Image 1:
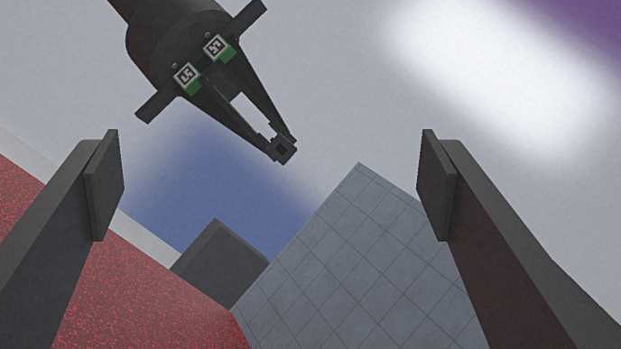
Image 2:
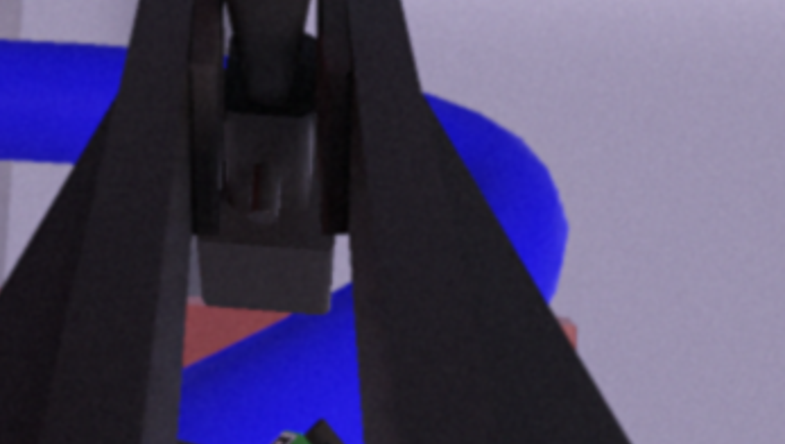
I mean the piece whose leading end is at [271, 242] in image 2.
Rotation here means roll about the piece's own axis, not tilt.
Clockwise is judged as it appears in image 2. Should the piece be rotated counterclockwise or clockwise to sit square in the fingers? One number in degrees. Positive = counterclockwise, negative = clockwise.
5
